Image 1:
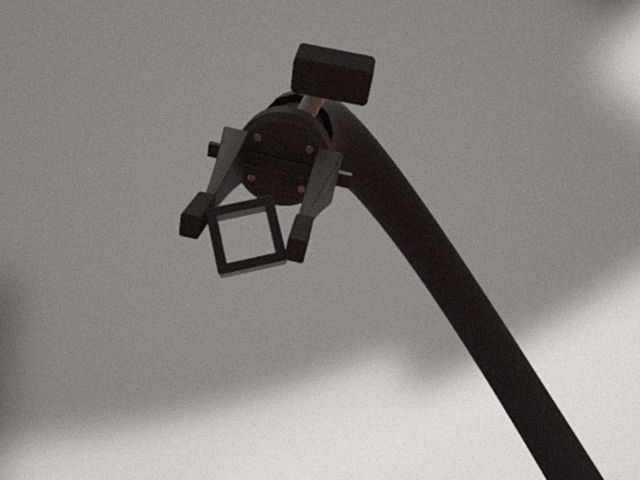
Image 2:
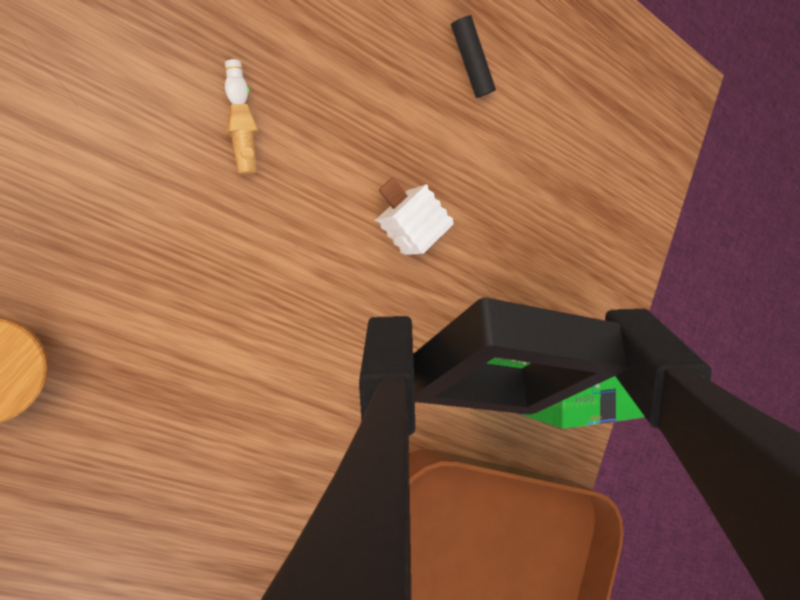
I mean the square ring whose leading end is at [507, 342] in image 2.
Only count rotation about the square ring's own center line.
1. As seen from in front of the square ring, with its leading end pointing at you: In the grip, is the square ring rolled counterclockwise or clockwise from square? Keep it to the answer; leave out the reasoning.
Counterclockwise

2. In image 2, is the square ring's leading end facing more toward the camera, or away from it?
Away

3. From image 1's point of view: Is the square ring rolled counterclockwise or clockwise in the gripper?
Counterclockwise

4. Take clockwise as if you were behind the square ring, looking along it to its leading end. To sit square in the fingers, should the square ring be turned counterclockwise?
Yes
